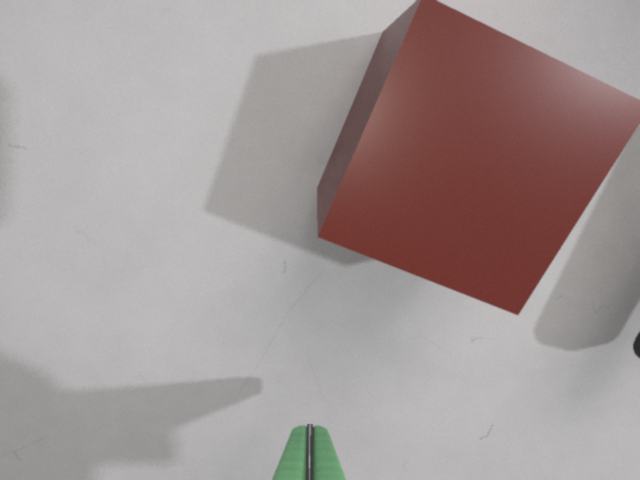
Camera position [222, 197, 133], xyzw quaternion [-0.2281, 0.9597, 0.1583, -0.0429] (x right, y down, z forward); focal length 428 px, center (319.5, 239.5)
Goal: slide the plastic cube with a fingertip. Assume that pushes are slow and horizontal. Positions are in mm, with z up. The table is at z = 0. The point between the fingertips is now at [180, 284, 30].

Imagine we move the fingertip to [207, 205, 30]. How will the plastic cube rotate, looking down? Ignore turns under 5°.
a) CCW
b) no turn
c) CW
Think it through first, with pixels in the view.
The push goes from [309, 432] to [357, 154].
In the view, it goes mostly up.
The center of mass is at [442, 157]. Projected to the push's height, it's at [449, 160].
The push's line passes left of the center of mass.
Pushing up, left of the center of mass, turns it clockwise.
Answer: c

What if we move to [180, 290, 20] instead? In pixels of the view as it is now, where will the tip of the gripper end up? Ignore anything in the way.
[301, 423]

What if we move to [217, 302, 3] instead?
[195, 377]

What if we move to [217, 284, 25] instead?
[199, 377]

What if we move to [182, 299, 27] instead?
[282, 458]
